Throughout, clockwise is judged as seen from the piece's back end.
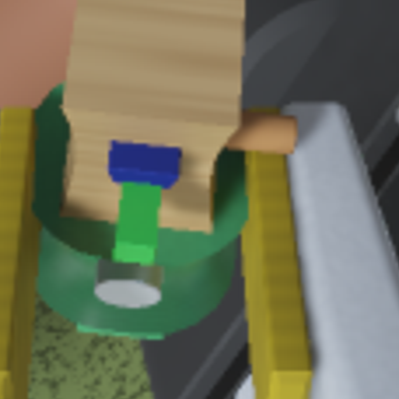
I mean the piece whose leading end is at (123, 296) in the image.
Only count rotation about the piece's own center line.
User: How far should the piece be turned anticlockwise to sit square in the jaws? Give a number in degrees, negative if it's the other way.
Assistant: +5.0
